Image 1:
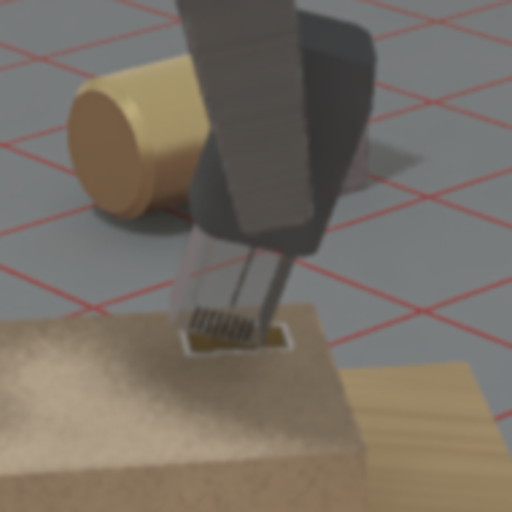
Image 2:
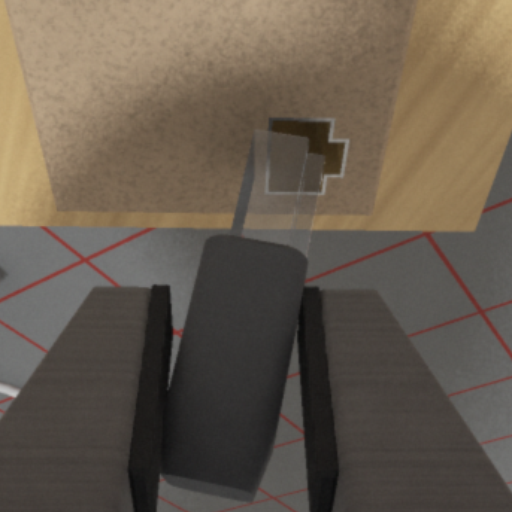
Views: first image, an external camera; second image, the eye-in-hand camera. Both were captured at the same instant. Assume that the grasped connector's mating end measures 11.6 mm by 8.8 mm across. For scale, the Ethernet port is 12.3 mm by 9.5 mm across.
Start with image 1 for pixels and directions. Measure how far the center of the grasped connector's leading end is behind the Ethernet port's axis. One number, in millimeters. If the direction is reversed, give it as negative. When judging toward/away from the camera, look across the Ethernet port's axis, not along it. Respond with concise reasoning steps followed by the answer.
Image 1: tip at (214, 324), Ethernet port at (236, 339)
Image 2: tip at (280, 157), Ethernet port at (298, 157)
Let g be the gap along the axis, d the offset away from image 1's camera, and s the offset to the right in image 1
s ≈ -2.7 mm
In image 1 it looks 1.9 mm out along the axis: 0.92 g + 0.39 d = 1.9
In image 2 it looks -2.2 mm across the axis (right is positive): 0.98 d - 0.21 s = -2.2
Solving: g = 3.3 mm, d = -2.8 mm
So: -2.8

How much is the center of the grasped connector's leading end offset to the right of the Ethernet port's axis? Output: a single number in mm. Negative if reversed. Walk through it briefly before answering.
Tip at (214, 324), Ethernet port at (236, 339)
Gap along the axis ≈ 3.3 mm
Pushed straight in, it lands at (215, 349)
Its miss has a component of 21.9 px to the left
Scale that way ≈ 8.06 px/mm
Offset = 21.9 / 8.06 = 2.7 mm
So: -2.7

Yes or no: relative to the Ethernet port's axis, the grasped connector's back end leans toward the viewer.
Yes

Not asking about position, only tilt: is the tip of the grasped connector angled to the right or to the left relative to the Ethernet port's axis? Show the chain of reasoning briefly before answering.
Tip at (214, 324)
30 mm back along its center line: (290, 117)
If it were straight, that would be at (208, 89)
The difference has a component of 81.6 px to the right
At about 8.48 px/mm, that's 81.6 / 8.48 = 9.6 mm
Its back end leans asin(9.6 / 30) = 19° that way, so its tip points to the left
So: Left
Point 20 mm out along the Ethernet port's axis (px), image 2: (305, 275)
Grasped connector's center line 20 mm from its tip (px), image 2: (248, 304)
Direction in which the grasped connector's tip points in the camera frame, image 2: [0.20, -0.92, 0.34]
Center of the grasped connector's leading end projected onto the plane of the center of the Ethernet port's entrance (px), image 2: (280, 140)

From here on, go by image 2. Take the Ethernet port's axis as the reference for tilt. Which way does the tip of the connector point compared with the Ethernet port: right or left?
Right

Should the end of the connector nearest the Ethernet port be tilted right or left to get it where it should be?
left
